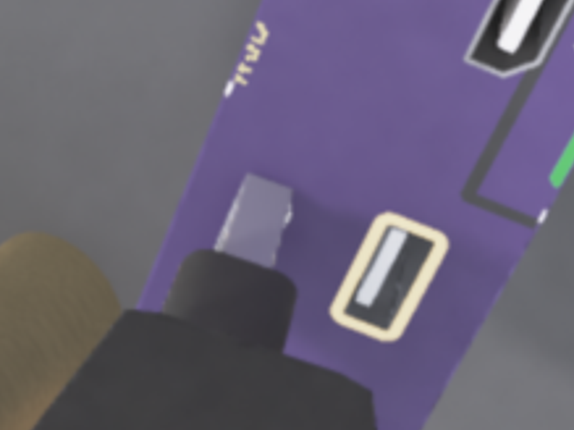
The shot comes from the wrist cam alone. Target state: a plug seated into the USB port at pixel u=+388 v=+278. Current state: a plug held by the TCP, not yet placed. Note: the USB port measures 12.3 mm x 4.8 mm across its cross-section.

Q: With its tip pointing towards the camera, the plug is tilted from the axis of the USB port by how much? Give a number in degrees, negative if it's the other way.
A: -4.3

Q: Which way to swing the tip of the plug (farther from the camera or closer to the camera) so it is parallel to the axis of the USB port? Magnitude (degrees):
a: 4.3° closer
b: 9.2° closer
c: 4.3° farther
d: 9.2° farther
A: a

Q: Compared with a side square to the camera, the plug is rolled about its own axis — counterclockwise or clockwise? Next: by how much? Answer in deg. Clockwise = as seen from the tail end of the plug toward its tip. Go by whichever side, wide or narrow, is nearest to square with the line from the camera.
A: clockwise, 4.9°

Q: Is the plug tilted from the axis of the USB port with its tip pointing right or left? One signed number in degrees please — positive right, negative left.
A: -3.6

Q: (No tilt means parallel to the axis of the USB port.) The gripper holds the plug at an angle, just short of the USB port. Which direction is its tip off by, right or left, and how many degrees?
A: Left, 3.6 degrees

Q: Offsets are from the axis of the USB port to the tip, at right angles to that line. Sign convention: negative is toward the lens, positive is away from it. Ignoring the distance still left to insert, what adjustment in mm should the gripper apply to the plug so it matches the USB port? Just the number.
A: 1.3

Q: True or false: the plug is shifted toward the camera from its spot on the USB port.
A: True
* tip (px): (249, 230)
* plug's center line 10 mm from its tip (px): (223, 311)

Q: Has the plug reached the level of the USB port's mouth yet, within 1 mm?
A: yes
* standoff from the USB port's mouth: 0.7 mm
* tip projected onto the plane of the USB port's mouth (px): (251, 225)
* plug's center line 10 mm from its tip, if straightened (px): (213, 316)
